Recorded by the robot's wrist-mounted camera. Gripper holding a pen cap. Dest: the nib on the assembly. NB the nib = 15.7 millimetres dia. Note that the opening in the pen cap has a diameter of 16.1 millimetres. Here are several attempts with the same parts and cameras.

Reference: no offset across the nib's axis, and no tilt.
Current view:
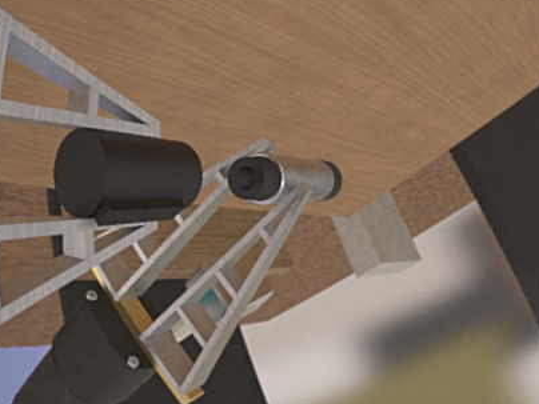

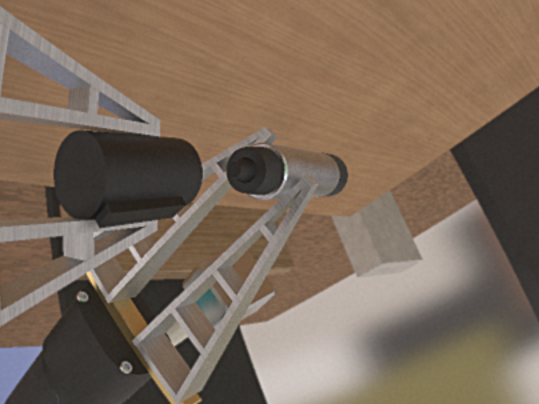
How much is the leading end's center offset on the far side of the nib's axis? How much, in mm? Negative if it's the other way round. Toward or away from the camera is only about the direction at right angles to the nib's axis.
6
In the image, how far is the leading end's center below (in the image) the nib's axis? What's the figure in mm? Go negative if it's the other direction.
2
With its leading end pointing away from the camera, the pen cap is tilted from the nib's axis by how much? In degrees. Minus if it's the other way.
0.0

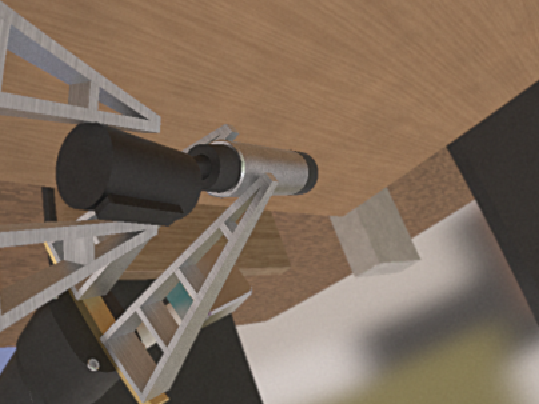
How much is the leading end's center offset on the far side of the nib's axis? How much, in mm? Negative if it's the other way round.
-5
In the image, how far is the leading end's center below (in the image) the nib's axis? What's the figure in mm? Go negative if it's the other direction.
5
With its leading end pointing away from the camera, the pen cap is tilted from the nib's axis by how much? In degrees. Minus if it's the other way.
2.6

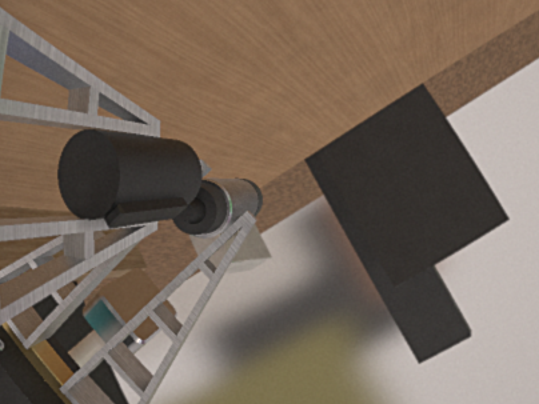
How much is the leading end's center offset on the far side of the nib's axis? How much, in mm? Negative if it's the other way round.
1
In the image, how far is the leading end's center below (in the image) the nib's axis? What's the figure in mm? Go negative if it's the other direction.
-10
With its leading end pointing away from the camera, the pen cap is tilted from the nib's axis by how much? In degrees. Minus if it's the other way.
-13.6

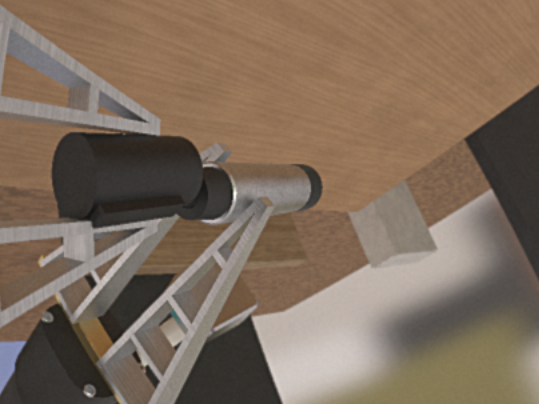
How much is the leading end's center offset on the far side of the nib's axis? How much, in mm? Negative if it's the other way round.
-3
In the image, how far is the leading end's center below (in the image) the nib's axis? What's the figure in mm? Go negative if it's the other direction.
-6
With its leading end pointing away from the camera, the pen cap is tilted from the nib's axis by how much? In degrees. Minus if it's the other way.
-2.7

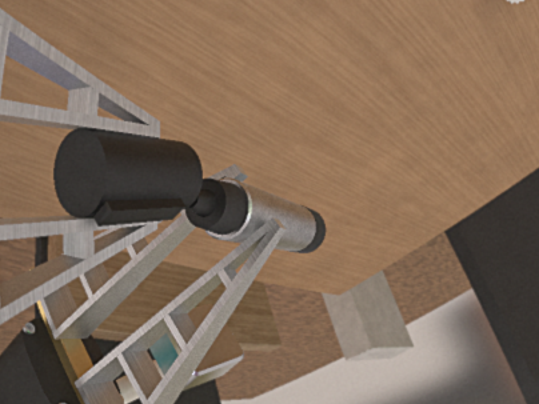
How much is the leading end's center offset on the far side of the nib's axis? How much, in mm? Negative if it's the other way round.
4
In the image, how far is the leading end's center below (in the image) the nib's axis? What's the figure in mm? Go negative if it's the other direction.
-4

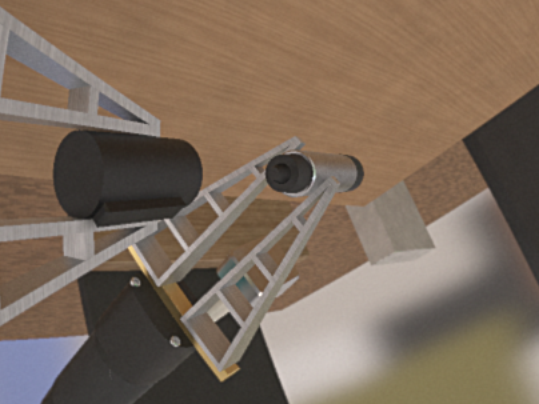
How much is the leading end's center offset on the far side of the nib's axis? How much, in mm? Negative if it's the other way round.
0
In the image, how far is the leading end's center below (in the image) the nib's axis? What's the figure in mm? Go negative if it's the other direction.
0
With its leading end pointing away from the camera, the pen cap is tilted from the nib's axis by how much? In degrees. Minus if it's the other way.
0.3

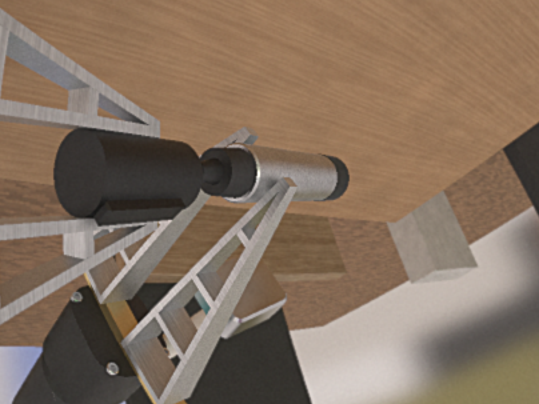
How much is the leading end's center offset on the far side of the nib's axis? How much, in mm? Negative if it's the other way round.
-1
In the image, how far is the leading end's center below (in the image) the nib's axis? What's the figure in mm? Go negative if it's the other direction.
2
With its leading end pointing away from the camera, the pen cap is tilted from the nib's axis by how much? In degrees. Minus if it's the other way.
7.6
